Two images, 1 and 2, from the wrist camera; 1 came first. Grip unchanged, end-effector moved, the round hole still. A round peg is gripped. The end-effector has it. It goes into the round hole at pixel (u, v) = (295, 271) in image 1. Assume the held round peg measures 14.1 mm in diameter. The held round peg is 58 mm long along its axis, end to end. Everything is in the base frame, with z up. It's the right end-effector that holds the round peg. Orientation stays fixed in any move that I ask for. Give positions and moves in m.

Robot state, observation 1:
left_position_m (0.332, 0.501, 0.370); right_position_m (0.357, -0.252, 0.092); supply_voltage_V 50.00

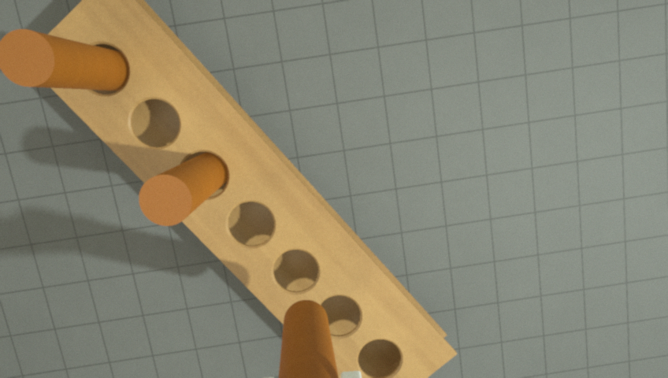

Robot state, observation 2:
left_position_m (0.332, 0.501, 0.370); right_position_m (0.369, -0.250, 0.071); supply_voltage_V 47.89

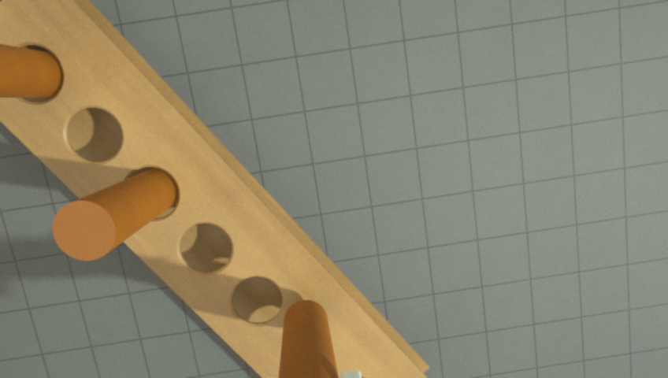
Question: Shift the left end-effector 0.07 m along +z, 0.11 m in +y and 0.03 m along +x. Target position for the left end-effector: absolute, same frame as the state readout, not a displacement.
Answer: (0.362, 0.611, 0.440)
